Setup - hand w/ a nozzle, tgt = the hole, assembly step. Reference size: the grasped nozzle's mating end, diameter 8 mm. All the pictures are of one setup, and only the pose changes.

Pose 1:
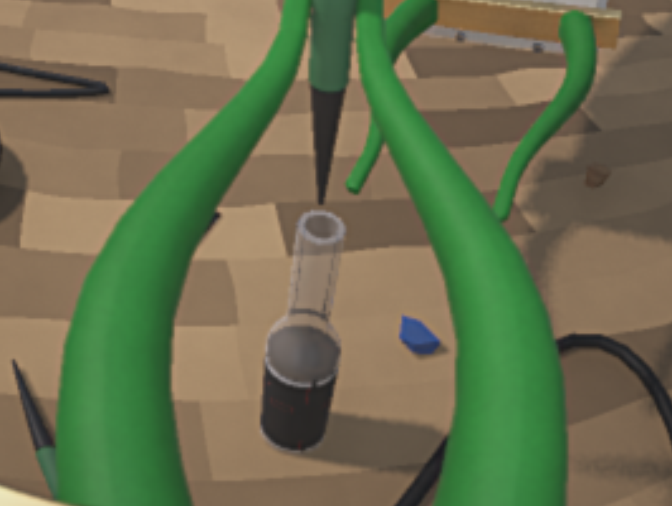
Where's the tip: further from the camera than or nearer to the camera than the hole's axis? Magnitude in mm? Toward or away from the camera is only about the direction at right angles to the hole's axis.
3.4 mm nearer
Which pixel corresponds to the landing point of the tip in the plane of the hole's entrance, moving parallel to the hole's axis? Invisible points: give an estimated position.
(316, 234)

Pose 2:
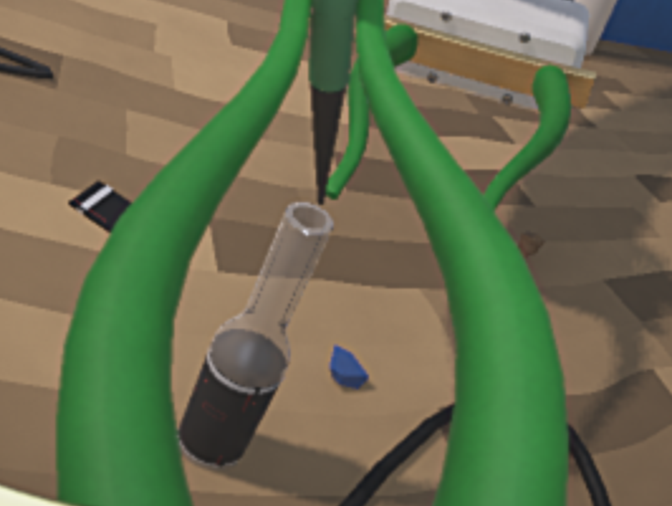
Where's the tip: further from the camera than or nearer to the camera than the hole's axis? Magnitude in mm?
1.2 mm nearer
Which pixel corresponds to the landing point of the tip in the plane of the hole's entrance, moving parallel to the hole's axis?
(312, 221)

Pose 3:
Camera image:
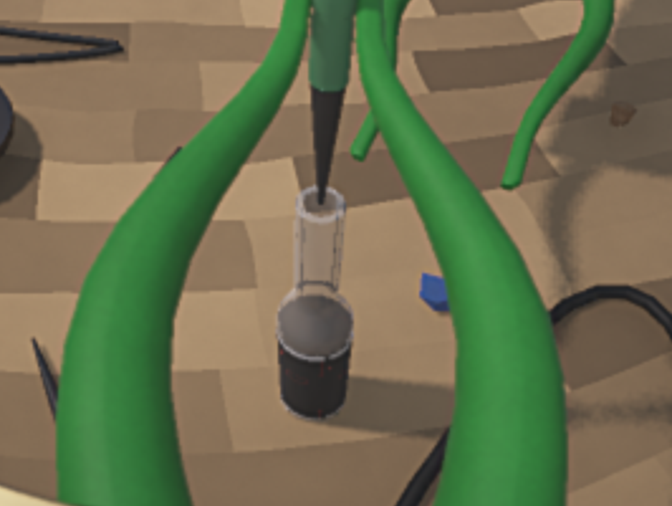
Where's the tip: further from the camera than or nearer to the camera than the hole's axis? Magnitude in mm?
0.0 mm
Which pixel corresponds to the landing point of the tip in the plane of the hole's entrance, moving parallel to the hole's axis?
(320, 203)

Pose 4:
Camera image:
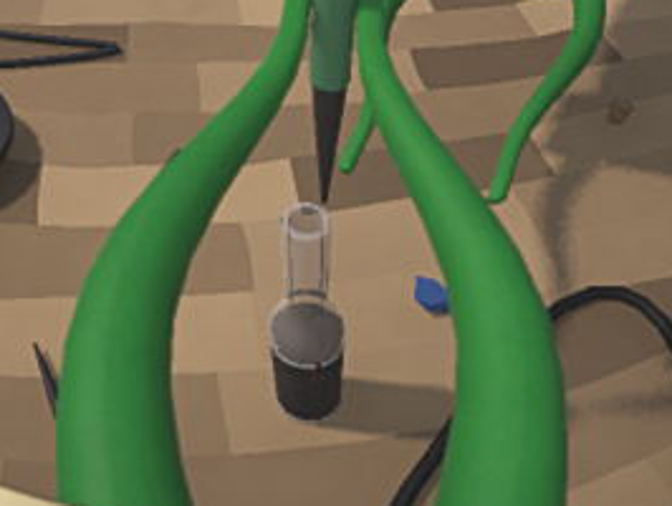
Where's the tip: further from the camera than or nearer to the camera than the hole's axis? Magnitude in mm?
2.3 mm further
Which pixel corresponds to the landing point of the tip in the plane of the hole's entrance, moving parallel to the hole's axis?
(323, 214)

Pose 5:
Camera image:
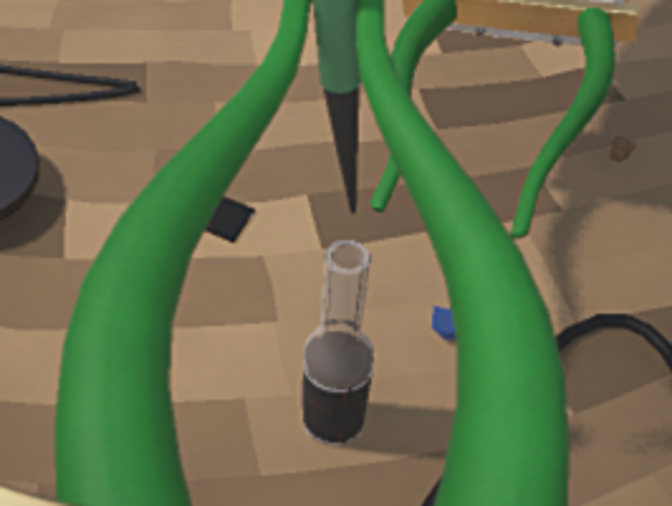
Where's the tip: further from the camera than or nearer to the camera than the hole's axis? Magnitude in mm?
4.8 mm nearer
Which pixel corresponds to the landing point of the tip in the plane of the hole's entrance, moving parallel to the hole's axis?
(347, 270)

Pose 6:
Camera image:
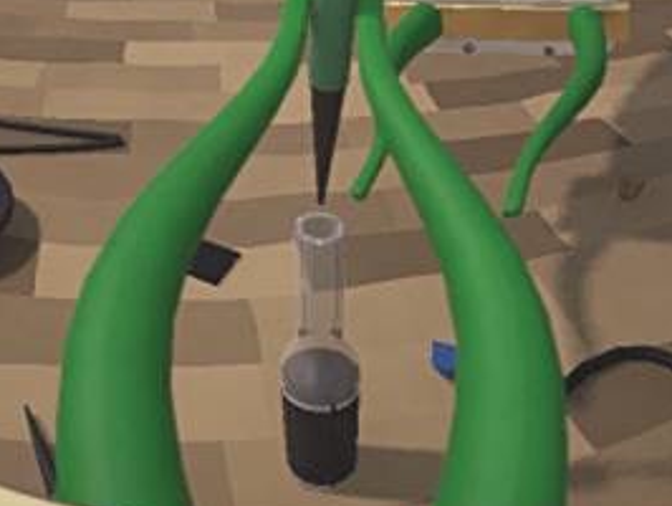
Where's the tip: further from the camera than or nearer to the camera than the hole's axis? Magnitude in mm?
3.7 mm further
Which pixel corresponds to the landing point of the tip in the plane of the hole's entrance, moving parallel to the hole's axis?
(320, 217)

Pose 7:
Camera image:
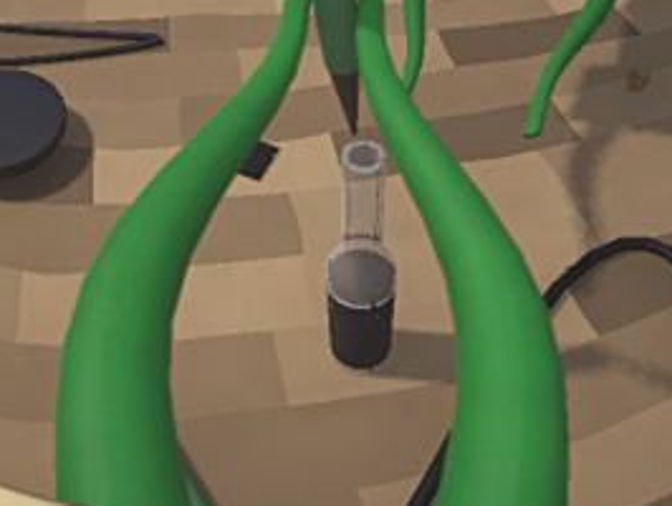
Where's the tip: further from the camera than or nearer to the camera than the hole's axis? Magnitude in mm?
0.2 mm nearer
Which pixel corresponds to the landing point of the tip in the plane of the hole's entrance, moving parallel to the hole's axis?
(354, 155)

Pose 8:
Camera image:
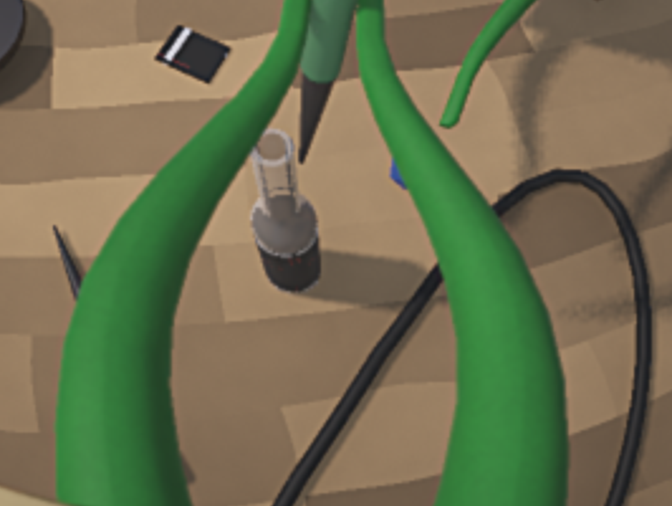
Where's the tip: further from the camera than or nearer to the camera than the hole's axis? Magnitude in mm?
10.4 mm nearer
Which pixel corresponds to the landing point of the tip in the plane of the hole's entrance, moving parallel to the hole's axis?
(302, 177)
